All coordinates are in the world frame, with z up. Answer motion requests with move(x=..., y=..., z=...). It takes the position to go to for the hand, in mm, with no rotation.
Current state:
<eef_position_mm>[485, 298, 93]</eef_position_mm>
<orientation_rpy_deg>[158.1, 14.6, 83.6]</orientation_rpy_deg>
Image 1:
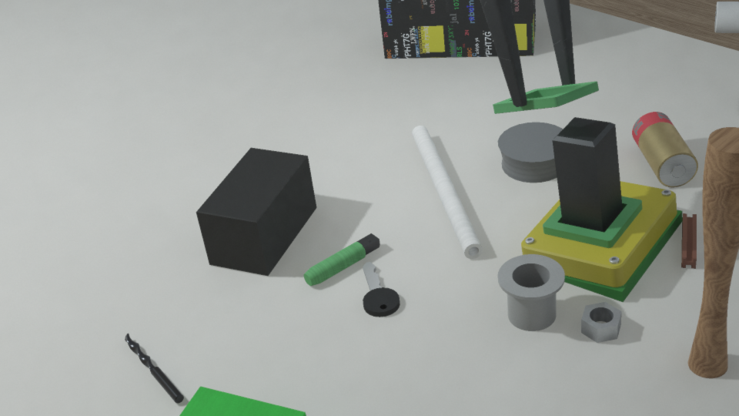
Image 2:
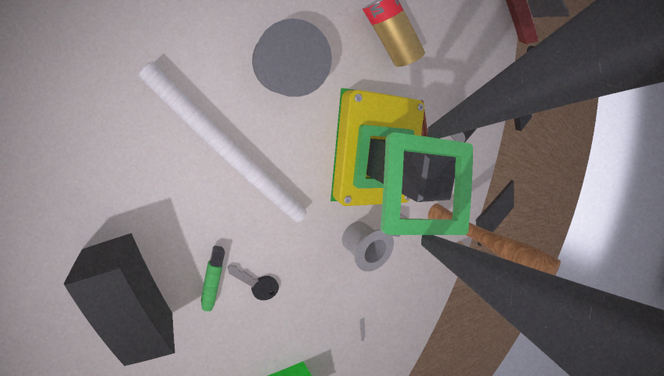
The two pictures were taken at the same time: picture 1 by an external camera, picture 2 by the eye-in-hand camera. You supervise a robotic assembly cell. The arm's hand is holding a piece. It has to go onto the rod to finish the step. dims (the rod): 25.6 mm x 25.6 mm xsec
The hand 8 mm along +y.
move(x=485, y=306, z=93)
